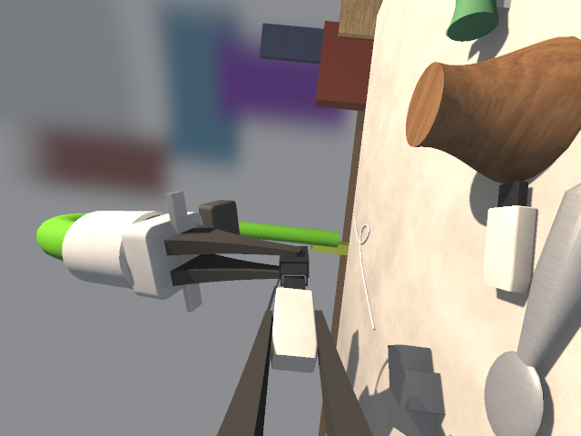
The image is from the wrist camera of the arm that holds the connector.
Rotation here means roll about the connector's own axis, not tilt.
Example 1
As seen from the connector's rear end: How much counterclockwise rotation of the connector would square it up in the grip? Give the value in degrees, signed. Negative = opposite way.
7.5
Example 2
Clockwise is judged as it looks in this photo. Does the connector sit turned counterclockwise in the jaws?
no
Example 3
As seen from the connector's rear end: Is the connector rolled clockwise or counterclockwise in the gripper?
clockwise
